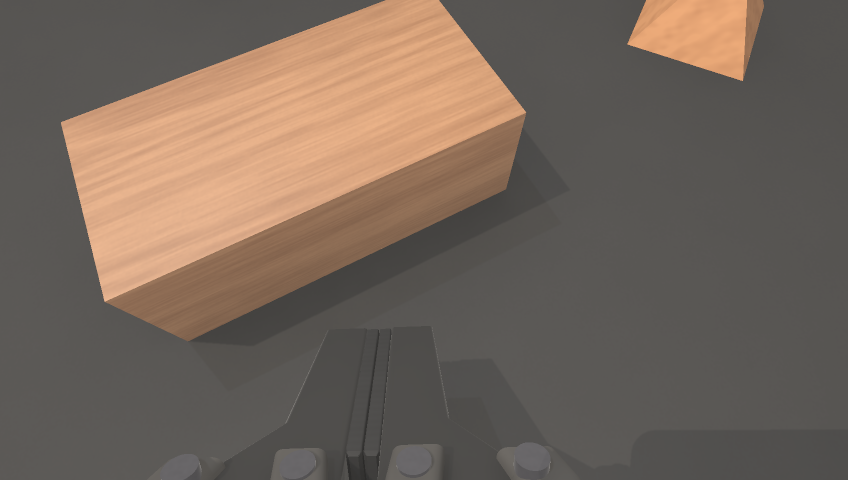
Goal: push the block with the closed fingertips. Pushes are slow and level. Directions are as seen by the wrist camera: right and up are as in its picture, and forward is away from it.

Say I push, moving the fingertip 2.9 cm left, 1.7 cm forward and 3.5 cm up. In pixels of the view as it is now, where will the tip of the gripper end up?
(267, 185)

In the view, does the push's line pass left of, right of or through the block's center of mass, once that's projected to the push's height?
Left of it

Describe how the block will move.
It slides, and turns clockwise by about 20° (seen from above).

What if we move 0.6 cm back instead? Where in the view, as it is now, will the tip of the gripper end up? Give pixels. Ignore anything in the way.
(378, 354)

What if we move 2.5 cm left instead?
(255, 347)

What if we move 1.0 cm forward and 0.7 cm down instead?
(385, 366)

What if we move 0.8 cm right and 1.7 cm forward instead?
(419, 331)

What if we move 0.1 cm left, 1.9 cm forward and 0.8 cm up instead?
(382, 295)
